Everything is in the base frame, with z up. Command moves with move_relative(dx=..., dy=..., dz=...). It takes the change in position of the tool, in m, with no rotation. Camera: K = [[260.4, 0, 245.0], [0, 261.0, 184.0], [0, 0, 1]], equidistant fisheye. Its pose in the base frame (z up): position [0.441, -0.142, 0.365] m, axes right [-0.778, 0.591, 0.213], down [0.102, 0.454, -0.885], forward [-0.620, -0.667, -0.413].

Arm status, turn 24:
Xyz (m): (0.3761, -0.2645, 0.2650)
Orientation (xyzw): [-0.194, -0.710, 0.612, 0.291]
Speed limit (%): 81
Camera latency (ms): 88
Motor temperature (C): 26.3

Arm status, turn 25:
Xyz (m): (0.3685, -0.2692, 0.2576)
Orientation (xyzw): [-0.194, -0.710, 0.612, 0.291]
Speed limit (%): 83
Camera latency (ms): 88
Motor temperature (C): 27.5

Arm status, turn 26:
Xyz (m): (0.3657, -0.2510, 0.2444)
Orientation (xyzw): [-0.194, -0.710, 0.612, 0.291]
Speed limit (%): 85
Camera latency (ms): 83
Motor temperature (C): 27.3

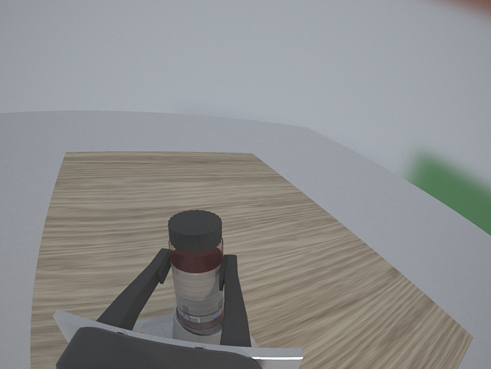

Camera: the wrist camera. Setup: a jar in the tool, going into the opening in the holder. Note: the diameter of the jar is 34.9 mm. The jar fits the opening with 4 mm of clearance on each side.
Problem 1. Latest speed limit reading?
85%
